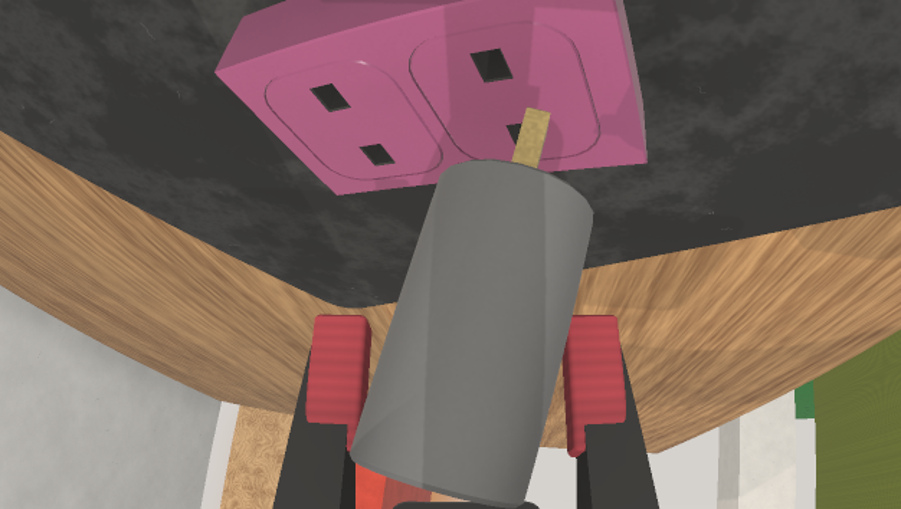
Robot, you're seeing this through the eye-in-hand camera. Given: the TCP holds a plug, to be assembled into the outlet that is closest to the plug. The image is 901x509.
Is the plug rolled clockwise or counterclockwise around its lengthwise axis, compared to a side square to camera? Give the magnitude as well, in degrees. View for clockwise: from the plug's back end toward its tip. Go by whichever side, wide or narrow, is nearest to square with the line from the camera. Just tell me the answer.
3 degrees counterclockwise
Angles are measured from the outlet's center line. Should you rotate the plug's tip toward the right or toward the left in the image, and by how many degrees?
Toward the left, 9°
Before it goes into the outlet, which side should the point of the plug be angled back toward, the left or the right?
It should be angled back toward the left.
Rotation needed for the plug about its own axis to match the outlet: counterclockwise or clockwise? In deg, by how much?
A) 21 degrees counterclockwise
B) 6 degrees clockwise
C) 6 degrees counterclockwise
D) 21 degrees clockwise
A
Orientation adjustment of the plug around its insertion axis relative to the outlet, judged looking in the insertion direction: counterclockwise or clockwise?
counterclockwise
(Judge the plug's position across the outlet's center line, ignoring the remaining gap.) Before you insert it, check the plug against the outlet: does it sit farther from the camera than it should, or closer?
Closer
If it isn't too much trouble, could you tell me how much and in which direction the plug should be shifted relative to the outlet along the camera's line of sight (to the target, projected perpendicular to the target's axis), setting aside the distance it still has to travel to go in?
3.0 mm away from the camera
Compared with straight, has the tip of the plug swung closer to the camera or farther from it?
closer
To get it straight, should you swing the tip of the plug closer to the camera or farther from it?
farther
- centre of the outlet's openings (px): (509, 102)
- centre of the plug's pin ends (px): (532, 151)
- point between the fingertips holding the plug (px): (466, 323)
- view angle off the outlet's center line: 49 degrees
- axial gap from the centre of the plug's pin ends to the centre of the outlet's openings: 14.0 mm
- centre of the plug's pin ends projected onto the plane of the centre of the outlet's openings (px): (536, 95)
